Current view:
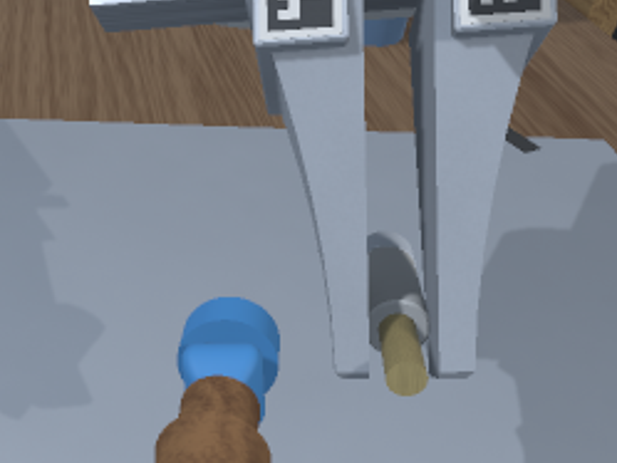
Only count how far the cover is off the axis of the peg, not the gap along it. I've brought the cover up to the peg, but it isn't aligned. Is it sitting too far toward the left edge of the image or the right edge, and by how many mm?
The left edge, 31.5 mm

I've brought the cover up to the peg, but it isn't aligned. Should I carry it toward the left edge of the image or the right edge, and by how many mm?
The right edge, 31.5 mm

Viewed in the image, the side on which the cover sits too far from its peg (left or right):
Left

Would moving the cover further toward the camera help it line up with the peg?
No
